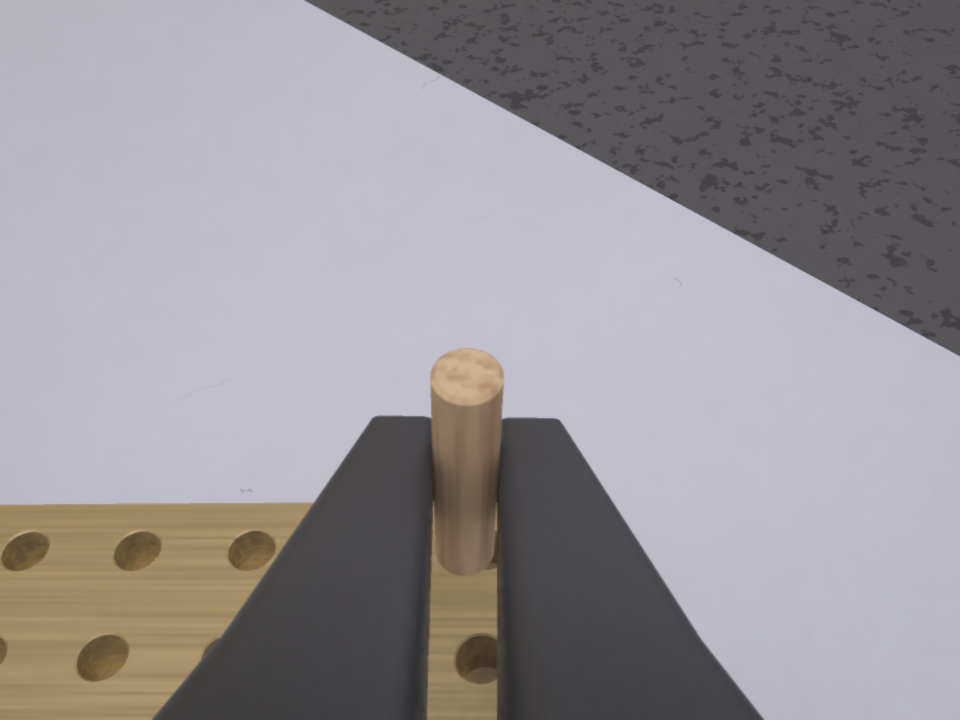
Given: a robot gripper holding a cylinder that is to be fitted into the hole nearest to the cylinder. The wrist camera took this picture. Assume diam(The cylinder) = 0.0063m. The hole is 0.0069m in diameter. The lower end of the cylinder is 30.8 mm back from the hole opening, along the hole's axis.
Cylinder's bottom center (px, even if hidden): (464, 551)
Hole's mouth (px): (481, 658)
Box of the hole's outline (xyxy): [455, 634, 506, 682]
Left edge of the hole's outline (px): (455, 661)
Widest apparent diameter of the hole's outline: 52 px
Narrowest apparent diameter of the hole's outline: 47 px
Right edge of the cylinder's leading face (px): (489, 549)
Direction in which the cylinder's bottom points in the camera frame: [-0.02, 0.64, 0.77]
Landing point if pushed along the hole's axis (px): (482, 688)
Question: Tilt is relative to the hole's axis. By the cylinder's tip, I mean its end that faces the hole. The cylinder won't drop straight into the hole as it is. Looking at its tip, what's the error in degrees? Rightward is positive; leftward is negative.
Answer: -4°
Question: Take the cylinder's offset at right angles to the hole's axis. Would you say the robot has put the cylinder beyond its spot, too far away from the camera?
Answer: No
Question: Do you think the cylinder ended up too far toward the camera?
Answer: Yes
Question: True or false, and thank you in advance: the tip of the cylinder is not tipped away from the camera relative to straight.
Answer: False
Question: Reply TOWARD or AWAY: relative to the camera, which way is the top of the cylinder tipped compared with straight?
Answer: TOWARD
